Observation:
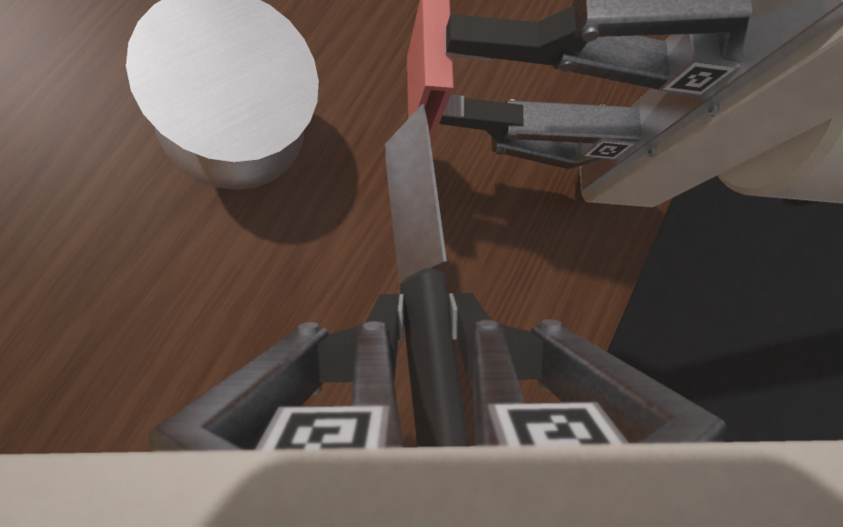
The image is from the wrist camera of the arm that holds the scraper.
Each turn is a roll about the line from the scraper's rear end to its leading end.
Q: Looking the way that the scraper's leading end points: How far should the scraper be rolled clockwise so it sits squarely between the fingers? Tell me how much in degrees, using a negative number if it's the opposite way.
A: -31

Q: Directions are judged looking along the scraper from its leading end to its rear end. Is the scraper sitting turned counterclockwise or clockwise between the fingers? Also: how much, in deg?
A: counterclockwise, 31 degrees

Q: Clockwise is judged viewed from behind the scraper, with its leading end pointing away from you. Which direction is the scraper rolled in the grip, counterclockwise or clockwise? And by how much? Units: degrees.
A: clockwise, 31 degrees

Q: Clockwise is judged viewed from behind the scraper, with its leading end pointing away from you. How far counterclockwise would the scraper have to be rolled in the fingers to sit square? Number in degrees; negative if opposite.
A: 31
